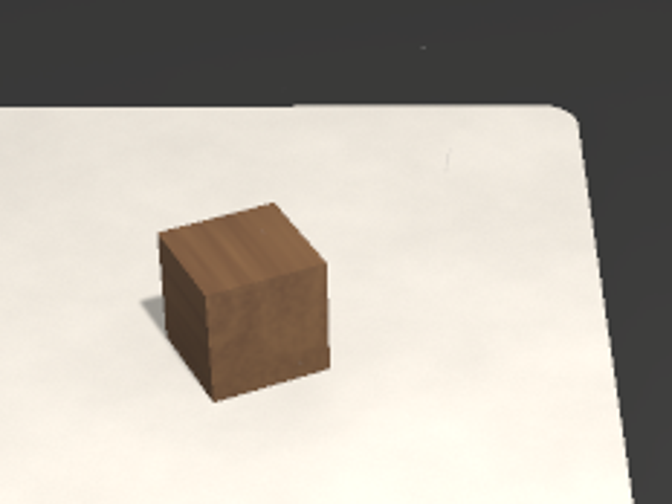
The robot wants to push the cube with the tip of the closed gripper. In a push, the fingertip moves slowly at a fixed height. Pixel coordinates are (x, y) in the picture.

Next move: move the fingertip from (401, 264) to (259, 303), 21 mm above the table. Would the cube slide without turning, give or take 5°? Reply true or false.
false

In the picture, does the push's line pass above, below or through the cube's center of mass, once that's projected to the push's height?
Below it

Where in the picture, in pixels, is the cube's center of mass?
(244, 301)

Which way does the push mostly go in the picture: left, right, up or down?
left
